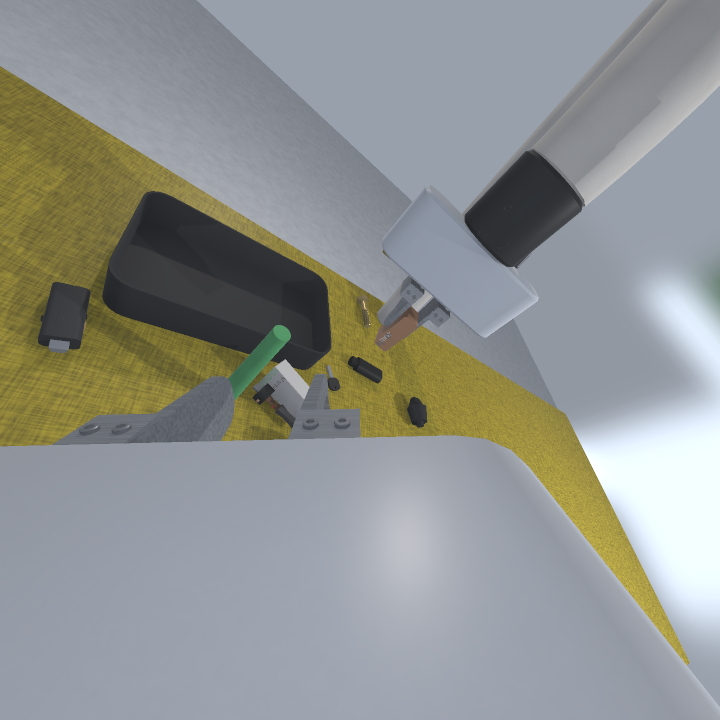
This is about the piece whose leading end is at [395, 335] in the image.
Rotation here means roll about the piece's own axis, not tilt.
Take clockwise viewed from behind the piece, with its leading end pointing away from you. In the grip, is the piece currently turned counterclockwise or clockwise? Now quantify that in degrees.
Counterclockwise, 4°
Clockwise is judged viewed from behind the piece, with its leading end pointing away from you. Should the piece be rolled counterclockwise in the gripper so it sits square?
No
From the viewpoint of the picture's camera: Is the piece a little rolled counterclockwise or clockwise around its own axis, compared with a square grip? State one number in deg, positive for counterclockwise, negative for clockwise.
-4
